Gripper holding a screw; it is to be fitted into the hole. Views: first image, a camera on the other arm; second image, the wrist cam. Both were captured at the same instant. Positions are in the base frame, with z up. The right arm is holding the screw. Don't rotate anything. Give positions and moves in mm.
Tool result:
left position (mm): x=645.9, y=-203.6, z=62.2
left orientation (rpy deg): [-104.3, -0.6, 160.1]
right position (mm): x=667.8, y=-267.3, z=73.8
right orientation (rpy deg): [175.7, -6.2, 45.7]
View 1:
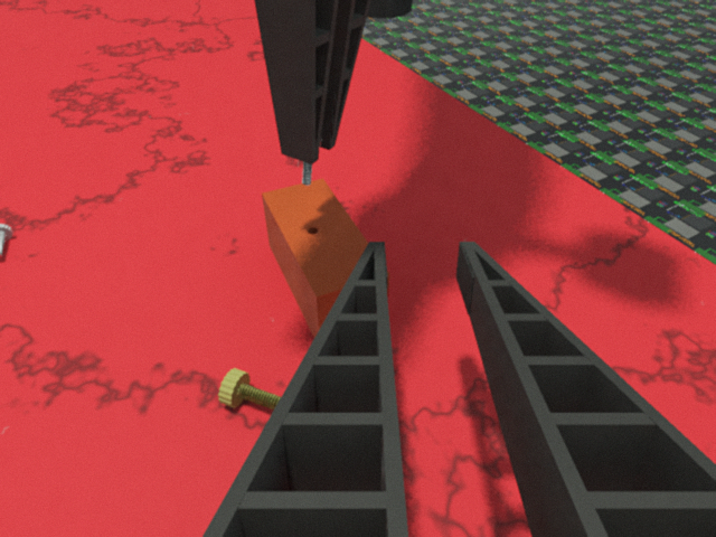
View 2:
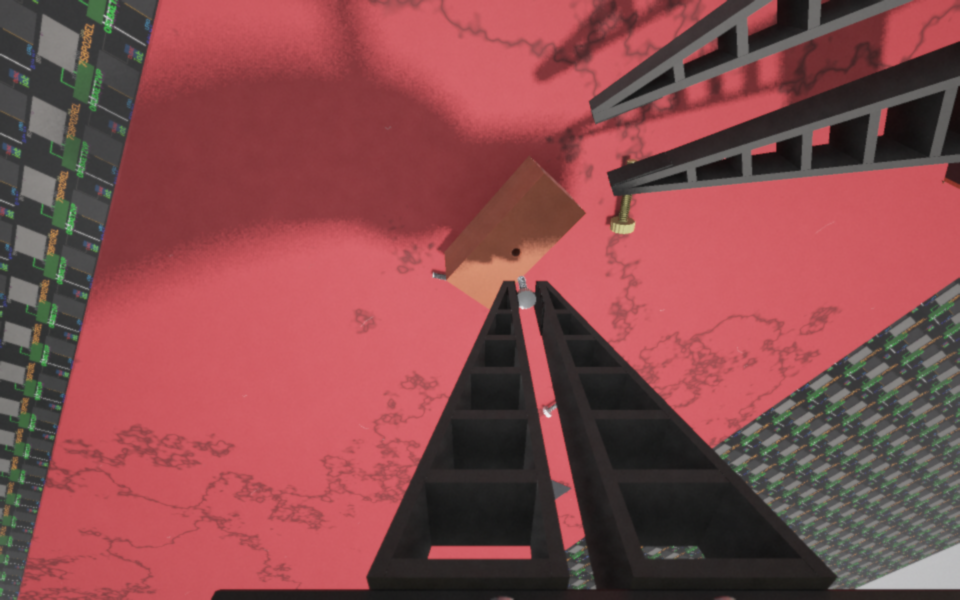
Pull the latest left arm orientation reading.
[-104.3, -0.6, 160.1]
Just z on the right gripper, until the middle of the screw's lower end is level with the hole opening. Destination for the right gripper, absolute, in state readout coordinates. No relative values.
x=667.8, y=-267.3, z=50.2
